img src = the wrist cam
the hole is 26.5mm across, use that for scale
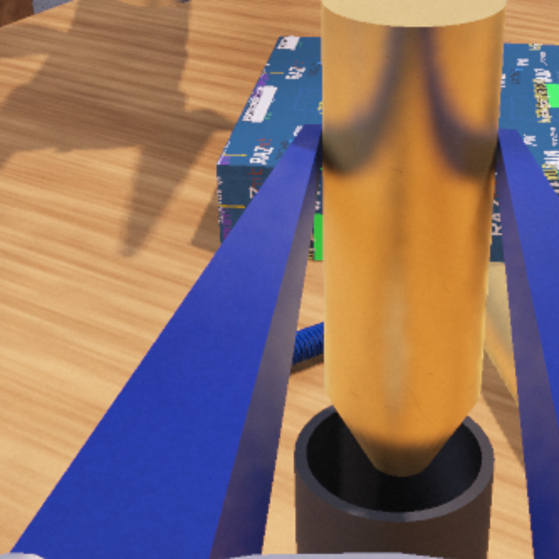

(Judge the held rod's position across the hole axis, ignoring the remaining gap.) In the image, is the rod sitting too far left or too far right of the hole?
Right

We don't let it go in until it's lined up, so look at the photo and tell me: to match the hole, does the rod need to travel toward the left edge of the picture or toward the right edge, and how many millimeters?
Toward the left edge, 1.0 mm

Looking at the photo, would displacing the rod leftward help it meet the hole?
Yes

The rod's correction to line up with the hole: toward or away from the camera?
Away

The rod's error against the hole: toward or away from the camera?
Toward
